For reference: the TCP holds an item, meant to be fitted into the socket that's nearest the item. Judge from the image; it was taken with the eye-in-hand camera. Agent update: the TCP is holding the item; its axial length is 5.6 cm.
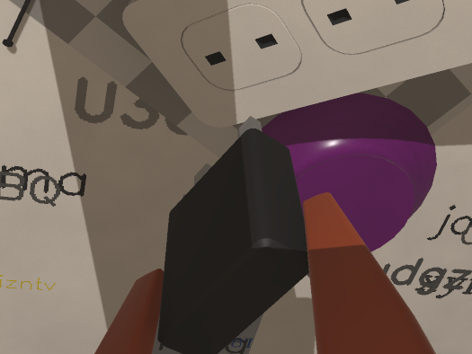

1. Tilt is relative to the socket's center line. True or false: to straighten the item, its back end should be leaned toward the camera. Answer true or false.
false

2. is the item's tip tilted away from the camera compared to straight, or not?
yes

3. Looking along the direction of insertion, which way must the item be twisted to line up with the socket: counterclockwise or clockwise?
clockwise

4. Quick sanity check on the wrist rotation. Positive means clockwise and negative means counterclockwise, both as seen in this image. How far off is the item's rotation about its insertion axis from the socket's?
-21.3°

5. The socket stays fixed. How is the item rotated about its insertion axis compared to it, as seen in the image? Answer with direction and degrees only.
counterclockwise 21.3 degrees

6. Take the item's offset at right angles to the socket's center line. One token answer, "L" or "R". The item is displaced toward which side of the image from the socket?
R

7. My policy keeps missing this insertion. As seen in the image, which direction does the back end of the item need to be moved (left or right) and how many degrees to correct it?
Left, 12.9 degrees

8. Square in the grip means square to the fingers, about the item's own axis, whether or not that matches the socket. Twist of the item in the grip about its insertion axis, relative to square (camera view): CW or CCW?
CCW

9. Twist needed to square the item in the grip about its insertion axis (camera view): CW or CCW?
CW

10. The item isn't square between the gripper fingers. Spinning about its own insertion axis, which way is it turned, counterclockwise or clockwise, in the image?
counterclockwise

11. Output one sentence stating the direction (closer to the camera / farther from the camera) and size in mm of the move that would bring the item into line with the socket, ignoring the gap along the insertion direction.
Move it 5.6 mm closer to the camera.
